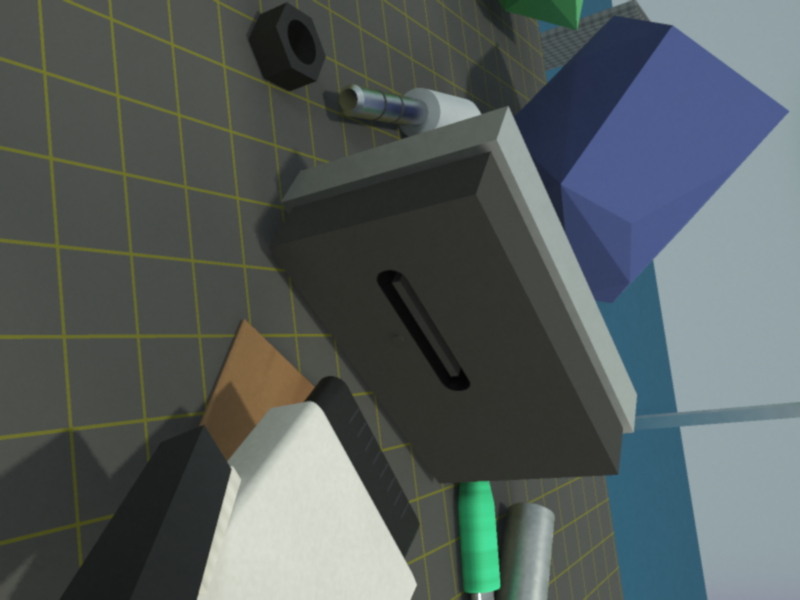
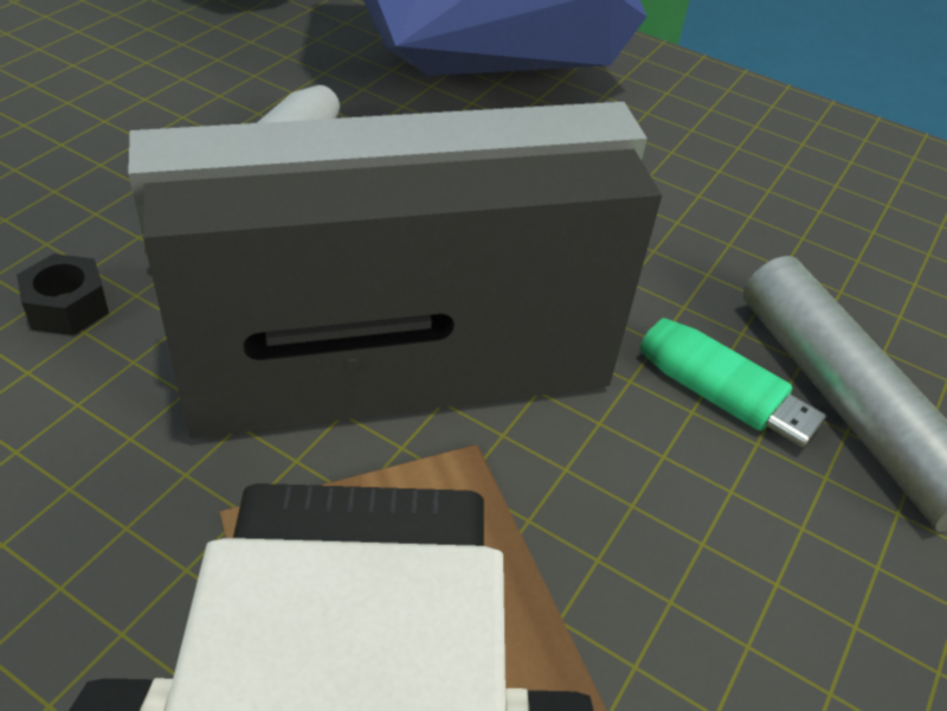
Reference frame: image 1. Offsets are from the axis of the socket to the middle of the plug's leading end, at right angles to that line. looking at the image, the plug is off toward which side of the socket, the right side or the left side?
the left side
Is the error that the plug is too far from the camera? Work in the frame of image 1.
No
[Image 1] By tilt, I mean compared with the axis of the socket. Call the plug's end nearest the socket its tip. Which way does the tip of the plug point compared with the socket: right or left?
Right
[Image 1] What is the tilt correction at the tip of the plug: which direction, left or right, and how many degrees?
Left, 8°
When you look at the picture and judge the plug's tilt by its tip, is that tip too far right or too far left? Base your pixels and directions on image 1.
The tip is too far right.
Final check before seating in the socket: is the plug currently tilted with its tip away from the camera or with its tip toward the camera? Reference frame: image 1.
It is tilted with its tip 11° away from the camera.
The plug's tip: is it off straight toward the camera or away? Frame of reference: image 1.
Away, by 11°.
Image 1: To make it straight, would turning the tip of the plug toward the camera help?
Yes
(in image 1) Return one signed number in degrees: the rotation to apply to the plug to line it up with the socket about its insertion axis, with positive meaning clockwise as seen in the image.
2
